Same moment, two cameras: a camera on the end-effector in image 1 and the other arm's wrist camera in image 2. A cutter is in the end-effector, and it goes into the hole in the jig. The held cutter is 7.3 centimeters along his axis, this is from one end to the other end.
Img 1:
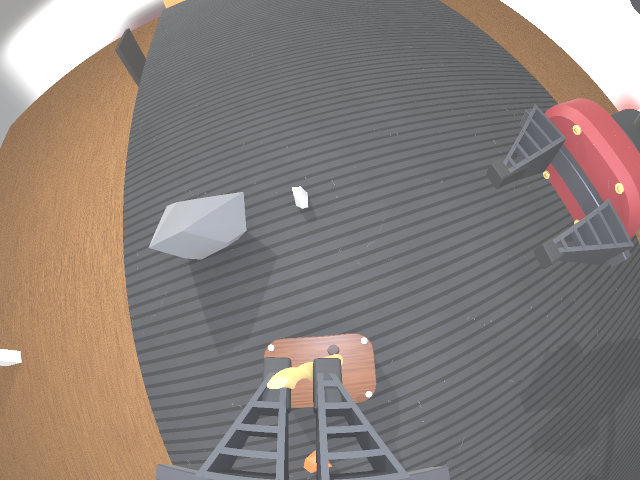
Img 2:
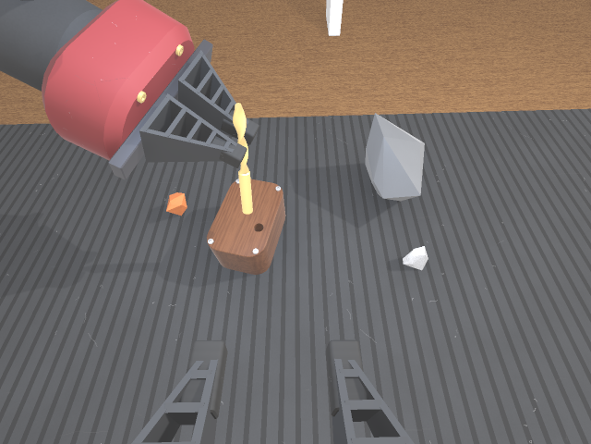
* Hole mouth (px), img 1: (333, 350)
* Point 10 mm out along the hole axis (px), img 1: (333, 351)
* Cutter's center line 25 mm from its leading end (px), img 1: (324, 365)
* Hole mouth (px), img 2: (258, 227)
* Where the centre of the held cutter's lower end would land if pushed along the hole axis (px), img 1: (336, 356)
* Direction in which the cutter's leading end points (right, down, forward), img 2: [-0.05, 0.73, 0.68]
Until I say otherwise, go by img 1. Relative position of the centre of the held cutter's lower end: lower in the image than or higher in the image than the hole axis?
Lower
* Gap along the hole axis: 22.5 mm
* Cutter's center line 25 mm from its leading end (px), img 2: (245, 182)
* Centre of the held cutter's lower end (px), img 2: (247, 211)
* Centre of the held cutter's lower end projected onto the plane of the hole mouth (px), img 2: (252, 227)
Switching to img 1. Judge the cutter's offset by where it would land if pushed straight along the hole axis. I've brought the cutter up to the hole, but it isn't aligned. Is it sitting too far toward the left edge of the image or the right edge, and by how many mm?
The right edge, 1.6 mm
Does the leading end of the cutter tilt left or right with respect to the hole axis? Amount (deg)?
15° right
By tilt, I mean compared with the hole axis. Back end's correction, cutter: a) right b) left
a
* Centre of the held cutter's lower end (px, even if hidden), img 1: (337, 360)
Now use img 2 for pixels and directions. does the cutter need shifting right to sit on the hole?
yes
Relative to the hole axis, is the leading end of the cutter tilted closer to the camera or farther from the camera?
Closer
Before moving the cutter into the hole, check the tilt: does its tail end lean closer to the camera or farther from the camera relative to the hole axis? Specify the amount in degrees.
12° farther
